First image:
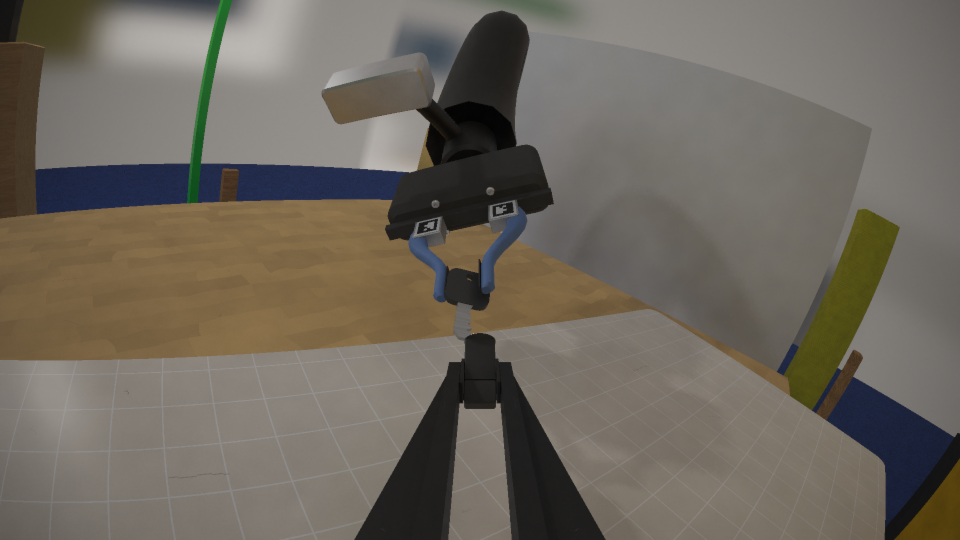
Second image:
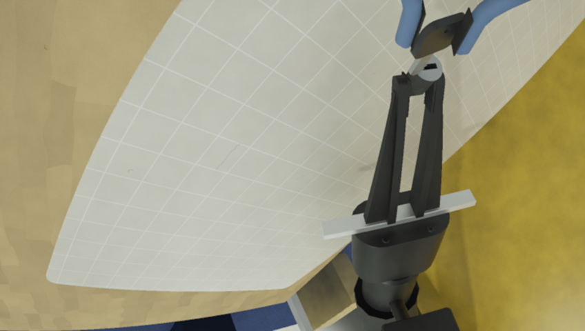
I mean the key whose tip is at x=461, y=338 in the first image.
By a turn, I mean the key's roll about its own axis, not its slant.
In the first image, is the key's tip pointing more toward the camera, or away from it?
Toward

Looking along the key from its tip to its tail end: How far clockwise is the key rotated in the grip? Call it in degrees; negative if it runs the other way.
30
